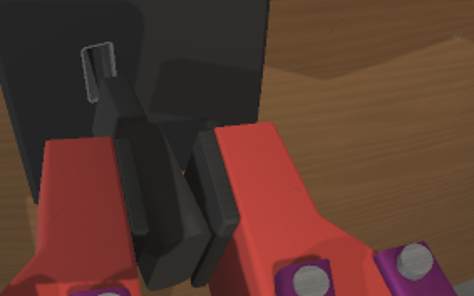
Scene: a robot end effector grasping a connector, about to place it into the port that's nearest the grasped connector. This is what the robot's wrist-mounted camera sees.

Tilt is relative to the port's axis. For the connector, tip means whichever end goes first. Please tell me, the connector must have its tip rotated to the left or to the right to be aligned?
To the right.

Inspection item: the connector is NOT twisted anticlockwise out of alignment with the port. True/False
True

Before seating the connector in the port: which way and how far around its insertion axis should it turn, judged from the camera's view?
counterclockwise 11°

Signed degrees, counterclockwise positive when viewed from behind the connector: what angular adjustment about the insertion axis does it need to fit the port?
+11

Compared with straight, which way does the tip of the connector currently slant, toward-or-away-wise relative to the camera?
Toward the camera

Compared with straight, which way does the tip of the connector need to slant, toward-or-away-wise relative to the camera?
Away from the camera

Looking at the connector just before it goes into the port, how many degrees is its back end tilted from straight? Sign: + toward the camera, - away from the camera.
-2°
